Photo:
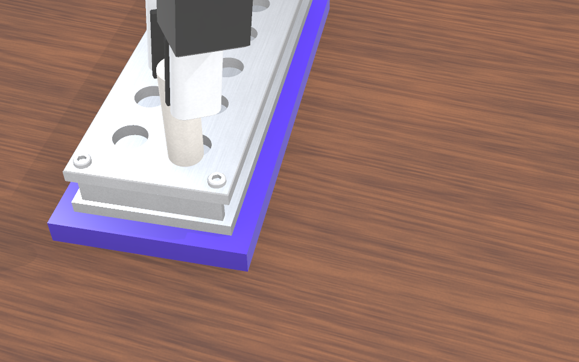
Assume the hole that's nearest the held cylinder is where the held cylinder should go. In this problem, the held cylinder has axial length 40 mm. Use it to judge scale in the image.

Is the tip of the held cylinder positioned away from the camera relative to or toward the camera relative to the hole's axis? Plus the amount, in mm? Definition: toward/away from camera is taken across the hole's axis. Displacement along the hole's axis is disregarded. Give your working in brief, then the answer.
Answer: Lower end at [185, 153], hole at [193, 145]
Gap along the axis ≈ 3.0 mm
Pushed straight in, it lands at [186, 159]
Its miss has a component of 12.9 px toward the camera
Scale that way ≈ 1.84 px/mm
Offset = 12.9 / 1.84 = 7.0 mm
Answer: 7.0 mm toward
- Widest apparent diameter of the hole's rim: 37 px
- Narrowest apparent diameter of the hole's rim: 24 px
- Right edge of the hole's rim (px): [211, 143]
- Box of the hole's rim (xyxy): [174, 133, 211, 157]
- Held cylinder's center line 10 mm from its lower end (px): [183, 134]
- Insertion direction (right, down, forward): [0.01, 0.71, 0.70]
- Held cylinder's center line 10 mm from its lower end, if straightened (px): [183, 132]
